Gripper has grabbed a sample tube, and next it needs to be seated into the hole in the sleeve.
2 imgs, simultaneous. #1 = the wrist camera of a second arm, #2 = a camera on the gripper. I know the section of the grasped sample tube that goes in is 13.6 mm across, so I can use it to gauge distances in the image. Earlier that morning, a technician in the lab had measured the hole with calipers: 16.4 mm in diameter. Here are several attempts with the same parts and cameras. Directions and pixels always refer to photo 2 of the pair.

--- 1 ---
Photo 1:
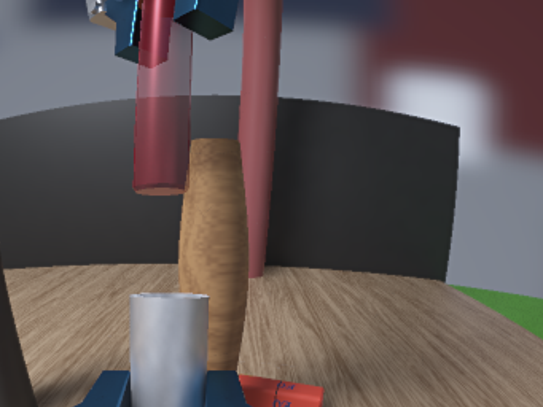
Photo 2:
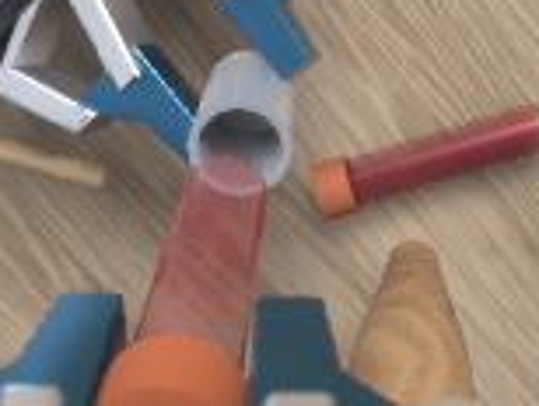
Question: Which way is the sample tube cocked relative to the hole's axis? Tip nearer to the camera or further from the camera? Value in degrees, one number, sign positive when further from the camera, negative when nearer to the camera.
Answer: 2.0

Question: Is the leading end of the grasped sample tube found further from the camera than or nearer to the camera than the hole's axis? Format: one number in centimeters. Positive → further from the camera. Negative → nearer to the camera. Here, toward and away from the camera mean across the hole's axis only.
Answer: -0.3

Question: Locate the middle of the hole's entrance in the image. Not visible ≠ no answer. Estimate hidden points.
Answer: (239, 148)

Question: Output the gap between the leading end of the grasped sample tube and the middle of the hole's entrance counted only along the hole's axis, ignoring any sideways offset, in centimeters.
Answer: 2.6 cm

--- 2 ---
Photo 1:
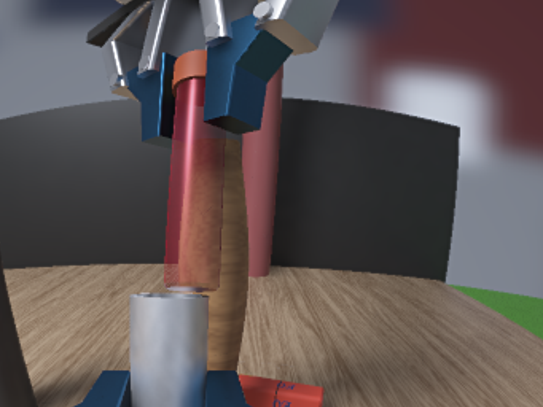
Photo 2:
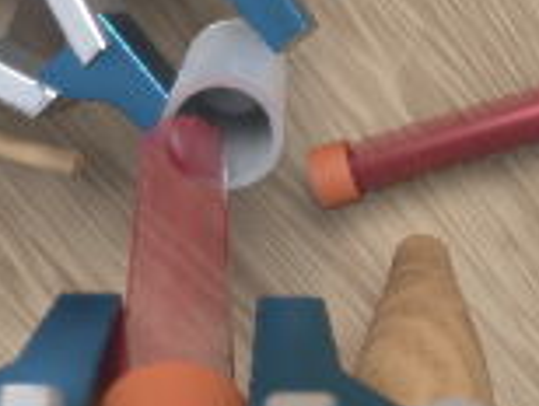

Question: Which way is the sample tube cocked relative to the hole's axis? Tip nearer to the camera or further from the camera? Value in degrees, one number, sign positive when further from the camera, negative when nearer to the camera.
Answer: -5.1

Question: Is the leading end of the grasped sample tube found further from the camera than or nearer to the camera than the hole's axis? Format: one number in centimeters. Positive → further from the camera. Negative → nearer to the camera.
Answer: 0.4

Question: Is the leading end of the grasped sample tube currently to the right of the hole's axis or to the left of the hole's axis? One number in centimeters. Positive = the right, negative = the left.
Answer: -0.5

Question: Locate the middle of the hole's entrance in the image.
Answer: (221, 133)

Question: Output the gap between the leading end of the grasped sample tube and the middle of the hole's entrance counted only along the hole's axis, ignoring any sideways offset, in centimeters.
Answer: 0.2 cm

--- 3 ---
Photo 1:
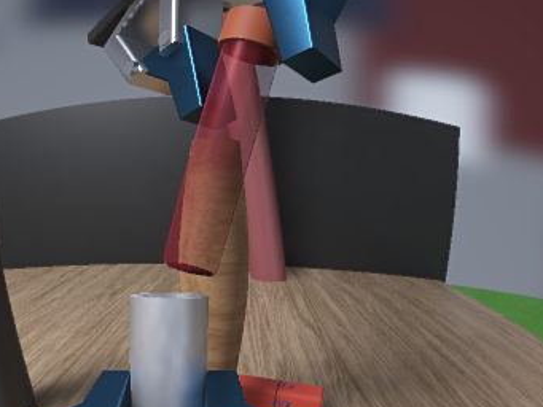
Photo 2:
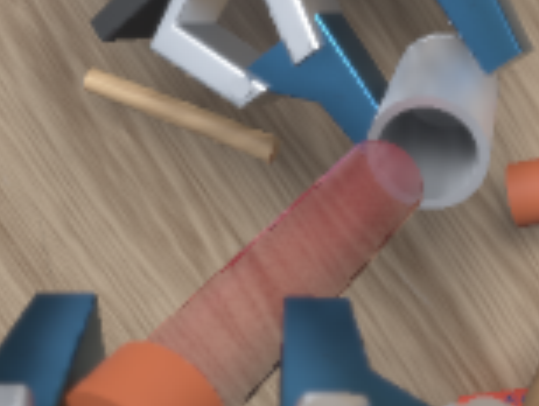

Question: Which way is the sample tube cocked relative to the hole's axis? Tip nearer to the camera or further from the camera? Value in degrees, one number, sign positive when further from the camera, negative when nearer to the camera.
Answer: -5.7

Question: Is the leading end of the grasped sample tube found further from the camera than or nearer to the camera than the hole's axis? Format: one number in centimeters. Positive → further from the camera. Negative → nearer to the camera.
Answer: 0.3

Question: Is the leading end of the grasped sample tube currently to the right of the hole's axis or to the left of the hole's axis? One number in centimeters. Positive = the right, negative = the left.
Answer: -0.5

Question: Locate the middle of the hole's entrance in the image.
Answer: (427, 154)

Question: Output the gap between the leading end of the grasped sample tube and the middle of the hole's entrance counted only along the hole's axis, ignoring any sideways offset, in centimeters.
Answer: 0.7 cm

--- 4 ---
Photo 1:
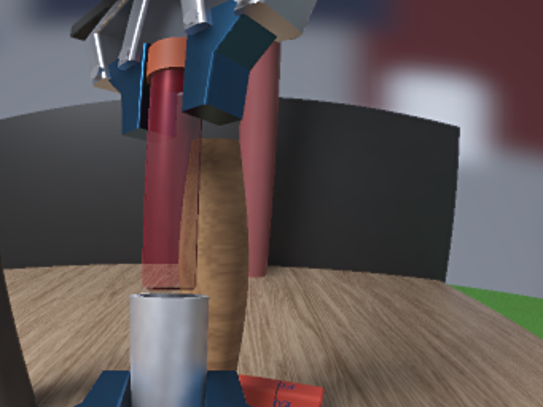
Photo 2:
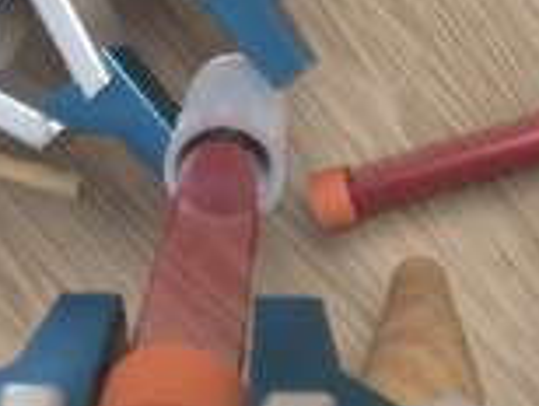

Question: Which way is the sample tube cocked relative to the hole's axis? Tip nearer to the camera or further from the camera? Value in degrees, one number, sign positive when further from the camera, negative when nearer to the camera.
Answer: 0.0

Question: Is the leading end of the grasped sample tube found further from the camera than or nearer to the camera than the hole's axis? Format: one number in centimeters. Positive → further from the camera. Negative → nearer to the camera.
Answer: 0.0

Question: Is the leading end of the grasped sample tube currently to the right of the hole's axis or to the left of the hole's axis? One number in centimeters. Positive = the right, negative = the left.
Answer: 0.0

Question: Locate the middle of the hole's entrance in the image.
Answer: (223, 172)

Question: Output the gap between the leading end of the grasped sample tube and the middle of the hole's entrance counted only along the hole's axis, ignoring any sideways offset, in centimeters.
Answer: 0.2 cm
